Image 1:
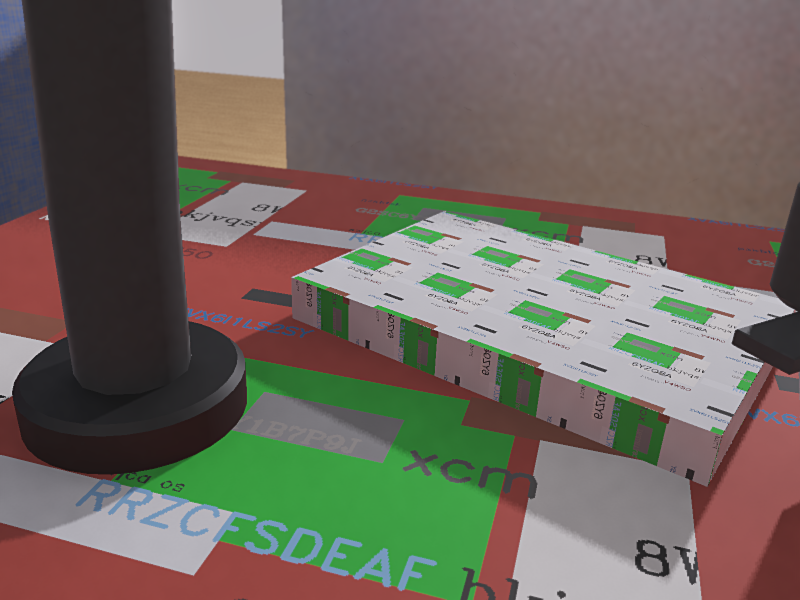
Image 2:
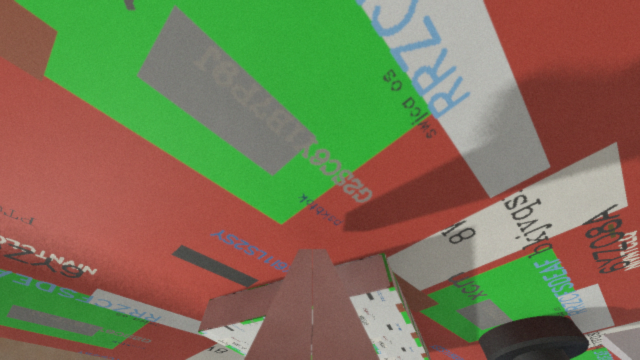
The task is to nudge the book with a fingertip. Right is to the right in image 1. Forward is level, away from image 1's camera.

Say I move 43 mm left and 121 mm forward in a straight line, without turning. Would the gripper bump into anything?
Yes
